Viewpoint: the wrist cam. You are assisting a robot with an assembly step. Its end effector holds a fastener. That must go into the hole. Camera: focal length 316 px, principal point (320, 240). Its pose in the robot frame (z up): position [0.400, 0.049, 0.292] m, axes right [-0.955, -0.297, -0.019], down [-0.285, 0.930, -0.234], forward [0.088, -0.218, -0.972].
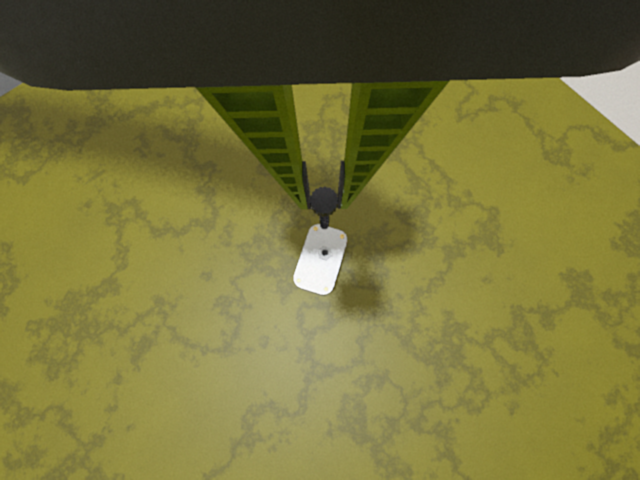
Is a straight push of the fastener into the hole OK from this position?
Yes. It's lined up and straight, so push it straight in.

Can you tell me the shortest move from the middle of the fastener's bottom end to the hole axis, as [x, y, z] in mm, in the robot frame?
[0.1, 0.1, 0.0]

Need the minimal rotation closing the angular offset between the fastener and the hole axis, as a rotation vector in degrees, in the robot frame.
[0, 0, 0]

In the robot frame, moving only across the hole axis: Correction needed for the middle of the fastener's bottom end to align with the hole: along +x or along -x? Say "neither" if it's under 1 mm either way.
neither
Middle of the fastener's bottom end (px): (324, 225)
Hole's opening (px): (324, 252)
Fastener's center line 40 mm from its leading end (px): (324, 203)
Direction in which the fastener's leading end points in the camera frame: [0.02, 0.23, 0.97]
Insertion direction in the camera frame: [0.02, 0.23, 0.97]

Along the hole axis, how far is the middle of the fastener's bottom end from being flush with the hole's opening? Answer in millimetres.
Can't tell exactly when looking along the axis: about 85 to 115 mm. A side view would help.
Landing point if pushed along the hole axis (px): (325, 252)
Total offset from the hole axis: 0 mm
